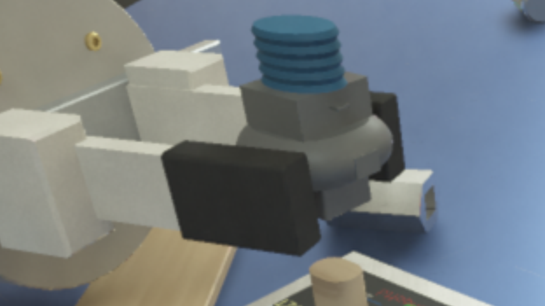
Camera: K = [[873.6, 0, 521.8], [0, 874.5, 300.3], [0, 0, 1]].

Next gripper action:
It's lined up and straight, so guide it straight on.
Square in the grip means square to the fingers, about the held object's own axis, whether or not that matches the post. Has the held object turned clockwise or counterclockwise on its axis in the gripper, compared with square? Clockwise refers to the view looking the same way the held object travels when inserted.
Clockwise
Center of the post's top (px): [335, 269]
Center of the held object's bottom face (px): [324, 201]
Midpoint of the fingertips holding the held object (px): [352, 169]
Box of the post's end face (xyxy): [309, 257, 361, 281]
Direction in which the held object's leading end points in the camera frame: [0.04, 0.85, 0.52]
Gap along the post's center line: 19.7 mm
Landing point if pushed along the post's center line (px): [336, 269]
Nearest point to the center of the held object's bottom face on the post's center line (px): [323, 201]
